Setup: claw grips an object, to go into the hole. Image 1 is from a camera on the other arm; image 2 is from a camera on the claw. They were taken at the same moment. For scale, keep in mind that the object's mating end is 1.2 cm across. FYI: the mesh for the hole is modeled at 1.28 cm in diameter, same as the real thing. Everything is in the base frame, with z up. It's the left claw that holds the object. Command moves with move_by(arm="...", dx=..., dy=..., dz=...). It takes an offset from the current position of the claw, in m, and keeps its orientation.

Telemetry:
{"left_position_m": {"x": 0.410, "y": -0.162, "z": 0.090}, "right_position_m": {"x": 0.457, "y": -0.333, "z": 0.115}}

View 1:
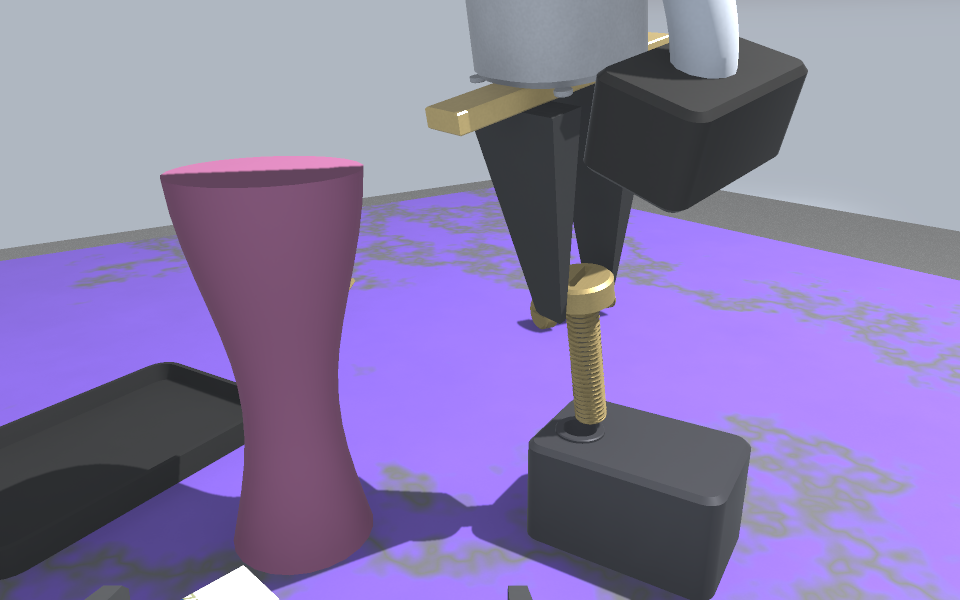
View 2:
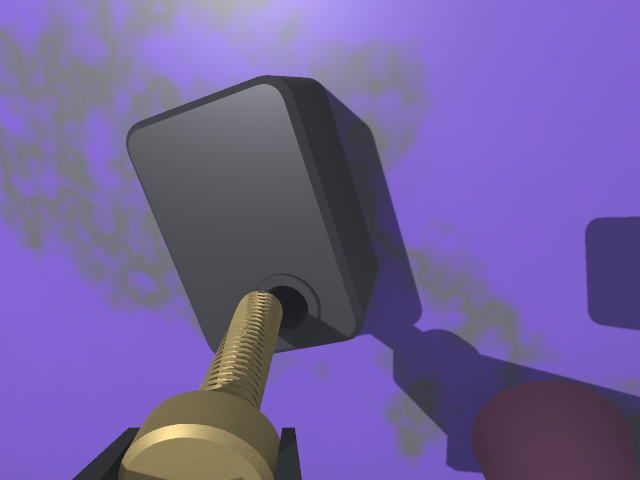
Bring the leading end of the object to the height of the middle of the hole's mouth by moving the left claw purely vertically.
move_by(arm="left", dx=0.000, dy=0.000, dz=-0.003)
